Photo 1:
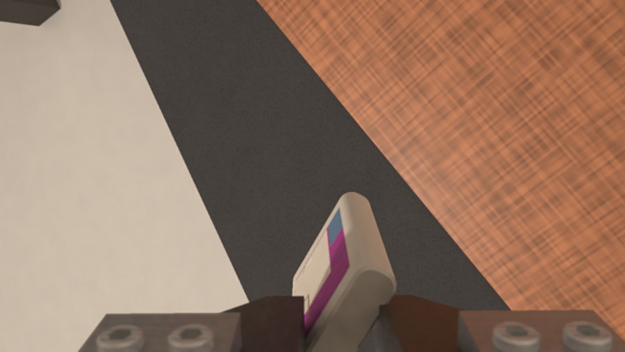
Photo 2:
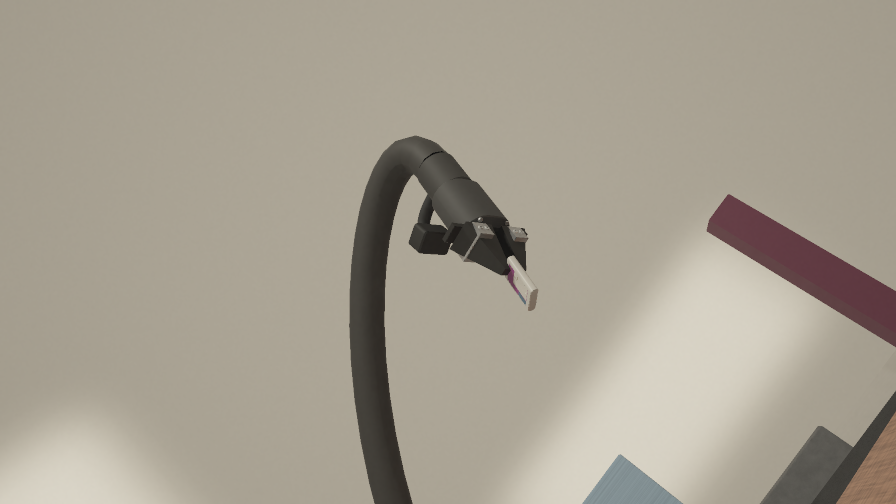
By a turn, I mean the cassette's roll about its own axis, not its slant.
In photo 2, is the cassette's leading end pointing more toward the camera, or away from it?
toward
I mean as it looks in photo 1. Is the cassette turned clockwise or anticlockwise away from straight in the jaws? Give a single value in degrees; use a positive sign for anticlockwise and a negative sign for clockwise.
-29.5
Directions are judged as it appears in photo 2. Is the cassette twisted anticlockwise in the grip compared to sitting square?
yes
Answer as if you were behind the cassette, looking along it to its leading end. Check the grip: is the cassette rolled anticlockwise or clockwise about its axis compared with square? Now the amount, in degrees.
clockwise, 29.5°
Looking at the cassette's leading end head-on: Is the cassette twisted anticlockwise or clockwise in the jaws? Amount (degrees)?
anticlockwise, 29.5°
